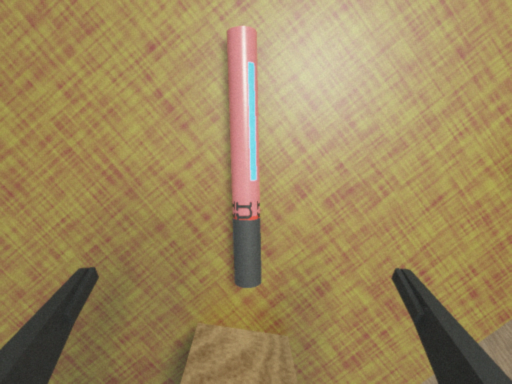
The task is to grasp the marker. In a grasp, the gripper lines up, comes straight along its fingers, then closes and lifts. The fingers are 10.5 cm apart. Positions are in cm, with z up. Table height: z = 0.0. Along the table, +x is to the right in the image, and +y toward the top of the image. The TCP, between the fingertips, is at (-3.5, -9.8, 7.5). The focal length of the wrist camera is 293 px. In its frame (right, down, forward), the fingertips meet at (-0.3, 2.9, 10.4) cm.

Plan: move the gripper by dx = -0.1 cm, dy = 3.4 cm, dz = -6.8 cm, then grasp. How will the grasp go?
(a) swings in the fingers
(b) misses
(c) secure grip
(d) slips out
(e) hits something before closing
c

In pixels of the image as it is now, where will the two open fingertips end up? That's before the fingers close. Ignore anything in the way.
(152, 164) and (338, 166)

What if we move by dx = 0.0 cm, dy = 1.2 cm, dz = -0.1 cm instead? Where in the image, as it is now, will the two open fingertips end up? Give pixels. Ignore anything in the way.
(97, 237) and (392, 239)

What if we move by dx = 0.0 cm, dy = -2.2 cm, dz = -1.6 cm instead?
(120, 306) and (370, 306)

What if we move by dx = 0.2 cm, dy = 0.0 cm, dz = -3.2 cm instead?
(138, 242) and (364, 243)
